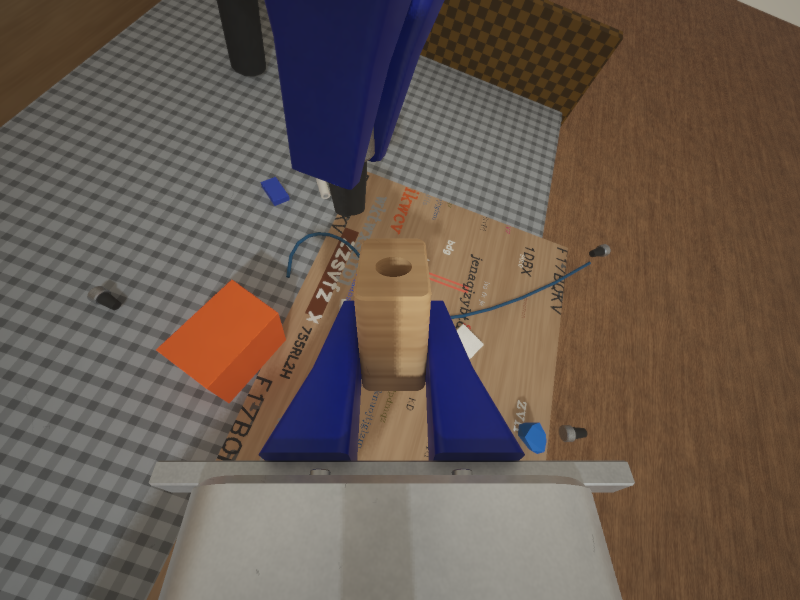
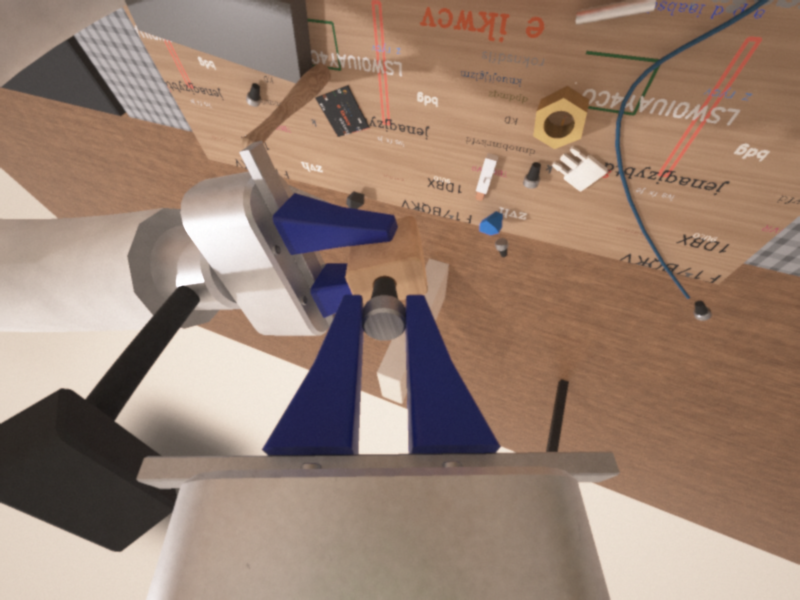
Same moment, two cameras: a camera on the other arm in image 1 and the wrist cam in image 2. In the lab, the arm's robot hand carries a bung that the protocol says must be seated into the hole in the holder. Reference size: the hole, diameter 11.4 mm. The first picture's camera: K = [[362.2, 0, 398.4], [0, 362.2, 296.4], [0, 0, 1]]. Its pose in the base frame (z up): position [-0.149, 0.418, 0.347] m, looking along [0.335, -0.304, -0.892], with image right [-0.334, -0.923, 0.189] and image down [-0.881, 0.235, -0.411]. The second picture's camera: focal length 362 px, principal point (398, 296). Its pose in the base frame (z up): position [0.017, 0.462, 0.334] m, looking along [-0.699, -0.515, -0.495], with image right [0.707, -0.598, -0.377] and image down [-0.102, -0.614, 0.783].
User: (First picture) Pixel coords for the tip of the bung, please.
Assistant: (349, 209)

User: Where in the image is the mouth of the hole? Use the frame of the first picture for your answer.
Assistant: (393, 266)

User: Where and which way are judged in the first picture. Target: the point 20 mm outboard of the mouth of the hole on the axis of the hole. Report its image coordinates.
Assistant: (392, 205)

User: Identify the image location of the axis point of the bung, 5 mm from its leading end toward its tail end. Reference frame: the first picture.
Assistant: (348, 192)

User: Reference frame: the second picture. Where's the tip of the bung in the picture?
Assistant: (384, 286)

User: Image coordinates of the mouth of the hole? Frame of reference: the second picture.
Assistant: (384, 285)

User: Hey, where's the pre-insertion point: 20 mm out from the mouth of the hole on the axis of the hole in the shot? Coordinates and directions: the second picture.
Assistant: (384, 314)

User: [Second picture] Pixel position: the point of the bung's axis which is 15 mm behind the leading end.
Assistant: (384, 310)

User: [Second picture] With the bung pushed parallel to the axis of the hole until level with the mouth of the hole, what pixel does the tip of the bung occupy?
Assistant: (385, 261)

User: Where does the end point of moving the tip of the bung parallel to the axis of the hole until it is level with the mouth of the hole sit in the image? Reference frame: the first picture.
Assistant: (354, 260)

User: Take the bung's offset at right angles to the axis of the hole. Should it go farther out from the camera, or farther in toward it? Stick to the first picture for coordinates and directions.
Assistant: Farther in toward the camera, 4.6 mm.

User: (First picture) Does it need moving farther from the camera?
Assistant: No.
